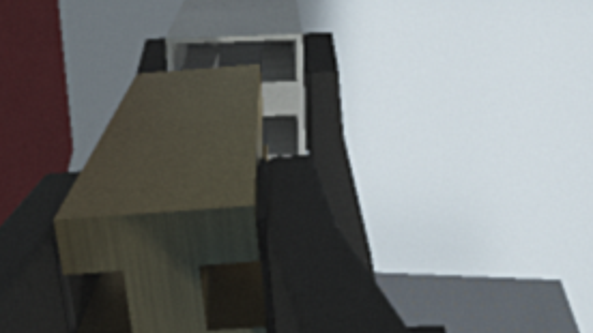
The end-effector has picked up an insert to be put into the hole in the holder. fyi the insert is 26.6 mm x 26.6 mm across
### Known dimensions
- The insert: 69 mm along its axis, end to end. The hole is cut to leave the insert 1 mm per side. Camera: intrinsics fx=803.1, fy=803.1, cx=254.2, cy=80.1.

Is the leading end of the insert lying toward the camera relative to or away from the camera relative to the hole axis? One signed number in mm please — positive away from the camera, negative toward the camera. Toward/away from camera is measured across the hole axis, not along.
2.6
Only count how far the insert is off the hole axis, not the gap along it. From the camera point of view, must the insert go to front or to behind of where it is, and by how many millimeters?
To front, 2.6 mm
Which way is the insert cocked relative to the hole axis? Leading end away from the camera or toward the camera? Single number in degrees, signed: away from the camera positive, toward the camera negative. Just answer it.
0
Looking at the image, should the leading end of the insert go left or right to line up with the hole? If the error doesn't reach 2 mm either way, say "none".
right
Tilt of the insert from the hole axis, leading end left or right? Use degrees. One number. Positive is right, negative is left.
0
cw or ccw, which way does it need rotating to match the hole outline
cw
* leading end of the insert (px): [204, 127]
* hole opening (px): [236, 100]
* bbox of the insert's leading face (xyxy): [138, 65, 268, 186]
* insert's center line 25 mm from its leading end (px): [194, 172]
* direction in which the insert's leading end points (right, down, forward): [0.02, -0.29, 0.96]
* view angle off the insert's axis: 20 deg
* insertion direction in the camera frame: [0.02, -0.29, 0.96]
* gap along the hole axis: 14.6 mm
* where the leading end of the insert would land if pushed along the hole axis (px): [209, 105]
